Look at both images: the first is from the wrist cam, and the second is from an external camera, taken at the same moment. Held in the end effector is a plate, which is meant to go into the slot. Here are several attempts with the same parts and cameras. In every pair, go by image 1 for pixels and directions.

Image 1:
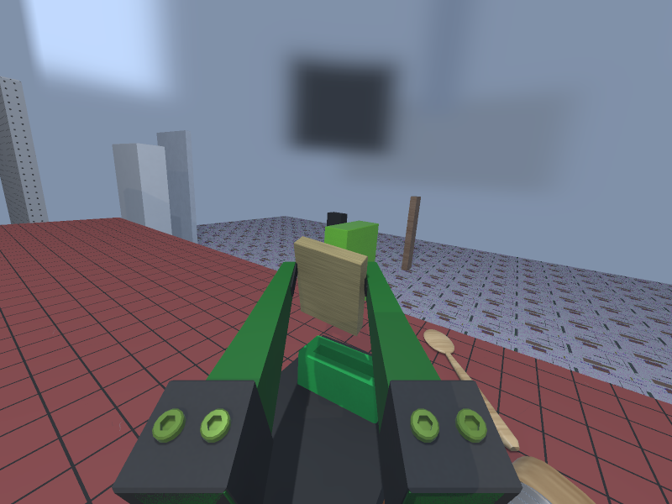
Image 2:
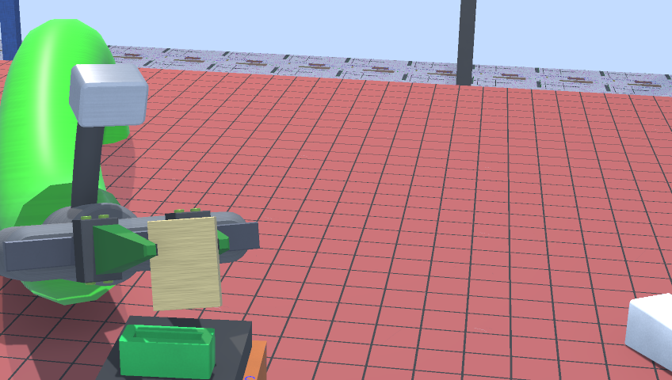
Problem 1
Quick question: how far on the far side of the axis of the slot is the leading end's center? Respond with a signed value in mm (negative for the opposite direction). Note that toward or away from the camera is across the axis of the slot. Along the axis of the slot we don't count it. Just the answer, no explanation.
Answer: 7
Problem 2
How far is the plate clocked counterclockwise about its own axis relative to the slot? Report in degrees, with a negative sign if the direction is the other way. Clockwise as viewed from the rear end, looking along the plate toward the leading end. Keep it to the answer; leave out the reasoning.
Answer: 1
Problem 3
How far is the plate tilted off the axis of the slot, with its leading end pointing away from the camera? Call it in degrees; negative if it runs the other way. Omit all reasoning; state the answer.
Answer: 20
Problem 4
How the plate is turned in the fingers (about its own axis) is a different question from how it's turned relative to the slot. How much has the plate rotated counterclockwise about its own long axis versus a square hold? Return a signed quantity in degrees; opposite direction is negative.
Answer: -29
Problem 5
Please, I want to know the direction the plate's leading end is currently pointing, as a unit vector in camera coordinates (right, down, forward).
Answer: [0.00, 0.84, 0.55]

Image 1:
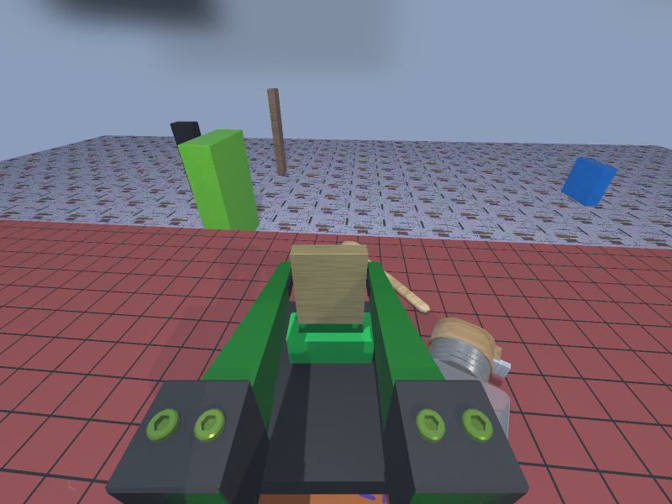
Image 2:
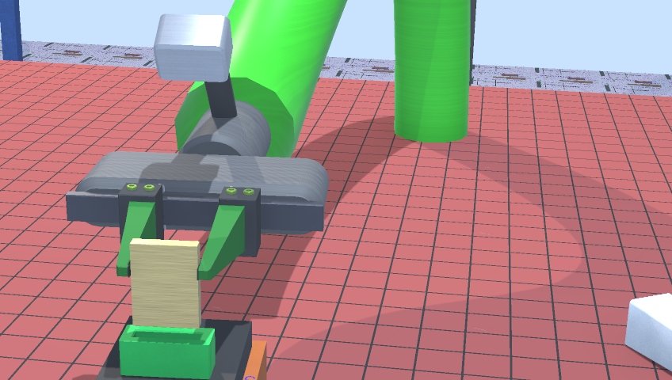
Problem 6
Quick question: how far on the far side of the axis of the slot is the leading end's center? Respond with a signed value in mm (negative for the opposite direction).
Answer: 0
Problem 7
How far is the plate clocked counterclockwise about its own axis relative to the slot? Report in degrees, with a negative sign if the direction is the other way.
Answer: 0
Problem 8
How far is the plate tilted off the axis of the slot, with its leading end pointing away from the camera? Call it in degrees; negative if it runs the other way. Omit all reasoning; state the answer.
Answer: 0
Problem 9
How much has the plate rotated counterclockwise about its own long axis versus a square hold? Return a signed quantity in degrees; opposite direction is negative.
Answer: 0
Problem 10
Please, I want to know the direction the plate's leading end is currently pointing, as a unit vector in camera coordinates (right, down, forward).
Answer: [0.00, 0.84, 0.55]
